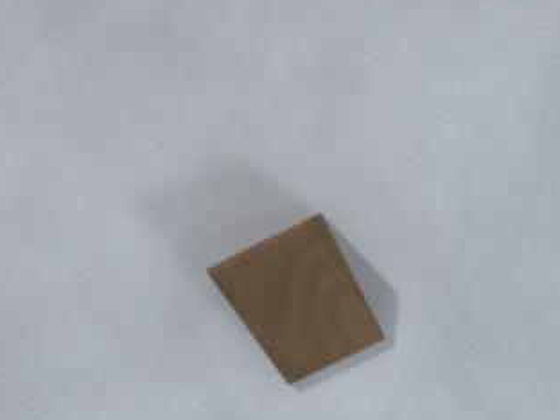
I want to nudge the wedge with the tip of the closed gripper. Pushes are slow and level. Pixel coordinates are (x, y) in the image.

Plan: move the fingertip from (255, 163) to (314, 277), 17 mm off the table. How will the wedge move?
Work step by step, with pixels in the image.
In the image, it goes mostly down.
The center of mass is at (292, 287). Projected to the push's height, it's at (287, 291).
The push's line passes right of the center of mass.
Pushing down, right of the center of mass, turns it clockwise.
Answer: It slides, and turns clockwise by about 35° (seen from above).
